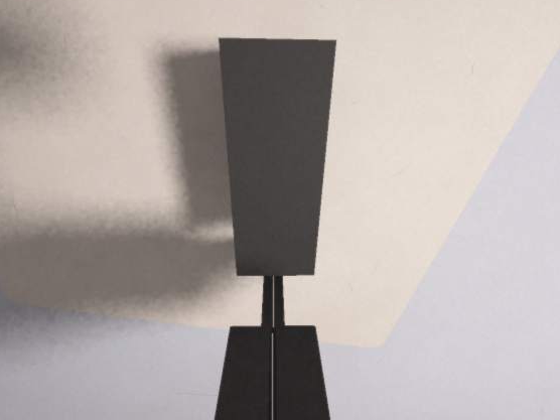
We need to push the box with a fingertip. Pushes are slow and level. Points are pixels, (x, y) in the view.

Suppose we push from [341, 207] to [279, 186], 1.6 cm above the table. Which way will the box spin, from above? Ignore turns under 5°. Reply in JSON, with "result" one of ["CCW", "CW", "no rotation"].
{"result": "CW"}
